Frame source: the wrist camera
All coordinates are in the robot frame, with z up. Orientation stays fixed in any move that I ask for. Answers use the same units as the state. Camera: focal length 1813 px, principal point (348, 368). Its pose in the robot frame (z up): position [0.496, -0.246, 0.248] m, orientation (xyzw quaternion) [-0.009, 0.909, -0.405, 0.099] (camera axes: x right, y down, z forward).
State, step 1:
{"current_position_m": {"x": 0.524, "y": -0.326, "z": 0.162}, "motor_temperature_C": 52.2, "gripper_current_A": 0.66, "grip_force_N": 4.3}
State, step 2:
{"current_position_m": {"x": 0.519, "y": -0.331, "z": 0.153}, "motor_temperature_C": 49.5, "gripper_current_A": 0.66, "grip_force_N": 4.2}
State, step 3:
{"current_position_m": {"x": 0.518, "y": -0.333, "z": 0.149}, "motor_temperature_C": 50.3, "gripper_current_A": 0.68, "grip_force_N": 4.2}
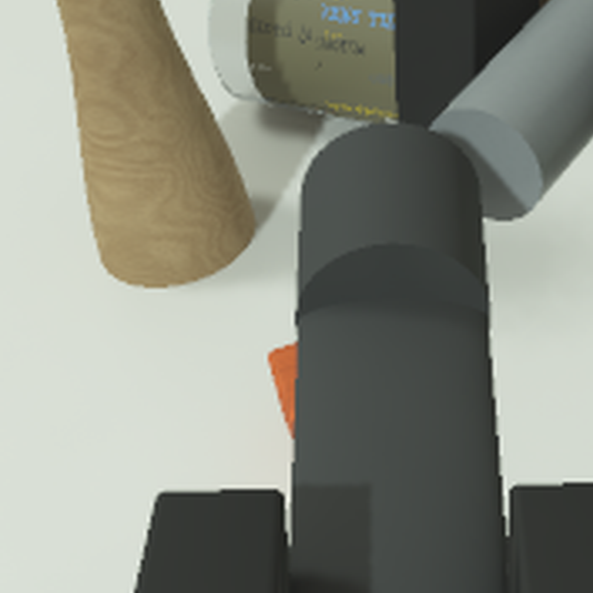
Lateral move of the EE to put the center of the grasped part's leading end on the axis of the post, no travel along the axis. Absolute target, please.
{"x": 0.512, "y": -0.330, "z": 0.150}

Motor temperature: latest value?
50.3 C

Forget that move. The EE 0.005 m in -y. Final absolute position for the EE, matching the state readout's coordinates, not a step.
{"x": 0.518, "y": -0.338, "z": 0.149}
